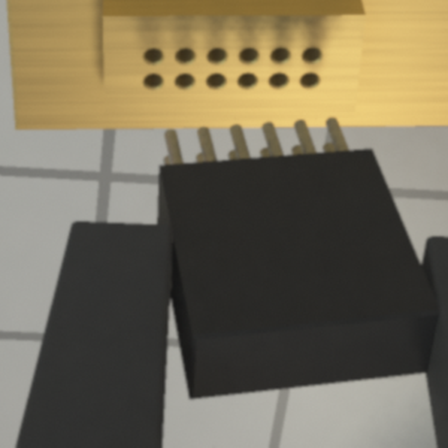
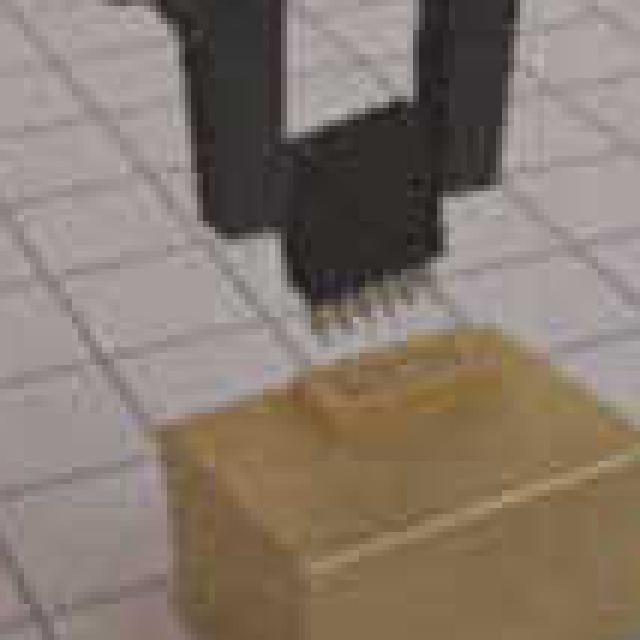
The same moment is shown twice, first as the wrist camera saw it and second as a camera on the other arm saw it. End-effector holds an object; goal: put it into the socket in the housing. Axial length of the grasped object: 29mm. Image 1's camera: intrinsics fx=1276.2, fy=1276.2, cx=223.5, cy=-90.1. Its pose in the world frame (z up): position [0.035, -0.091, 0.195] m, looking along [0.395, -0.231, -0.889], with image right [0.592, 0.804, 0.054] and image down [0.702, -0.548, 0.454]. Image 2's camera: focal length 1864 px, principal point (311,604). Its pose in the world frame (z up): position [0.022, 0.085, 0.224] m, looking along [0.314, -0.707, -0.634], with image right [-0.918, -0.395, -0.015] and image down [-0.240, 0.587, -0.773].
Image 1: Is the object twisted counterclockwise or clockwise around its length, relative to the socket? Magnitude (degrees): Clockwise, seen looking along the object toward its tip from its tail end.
1° clockwise
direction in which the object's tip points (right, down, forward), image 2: [0.15, 0.75, 0.64]
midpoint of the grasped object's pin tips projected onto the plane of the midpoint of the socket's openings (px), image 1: (246,93)
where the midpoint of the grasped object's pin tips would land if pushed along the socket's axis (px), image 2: (375,362)
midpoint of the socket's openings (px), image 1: (232,68)
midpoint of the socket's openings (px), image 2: (397,369)
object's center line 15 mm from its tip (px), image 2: (360,223)
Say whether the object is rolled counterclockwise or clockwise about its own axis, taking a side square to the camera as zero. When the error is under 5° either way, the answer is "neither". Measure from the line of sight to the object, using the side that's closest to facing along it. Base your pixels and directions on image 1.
clockwise
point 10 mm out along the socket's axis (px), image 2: (395,307)
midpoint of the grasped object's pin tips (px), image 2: (373,314)
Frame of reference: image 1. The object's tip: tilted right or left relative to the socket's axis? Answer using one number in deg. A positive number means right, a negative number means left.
-7
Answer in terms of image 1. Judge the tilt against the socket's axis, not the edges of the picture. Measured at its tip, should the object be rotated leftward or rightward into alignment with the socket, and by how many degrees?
Rightward, 7°
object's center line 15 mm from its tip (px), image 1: (280,240)
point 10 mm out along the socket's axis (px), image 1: (238,128)
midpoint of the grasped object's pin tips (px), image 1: (250,140)
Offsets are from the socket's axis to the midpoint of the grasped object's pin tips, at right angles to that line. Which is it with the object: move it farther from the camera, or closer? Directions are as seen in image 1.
Move it closer to the camera, 4 mm.
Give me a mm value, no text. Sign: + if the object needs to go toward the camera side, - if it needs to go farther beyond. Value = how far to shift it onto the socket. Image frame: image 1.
4
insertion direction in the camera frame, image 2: [0.05, 0.81, 0.58]
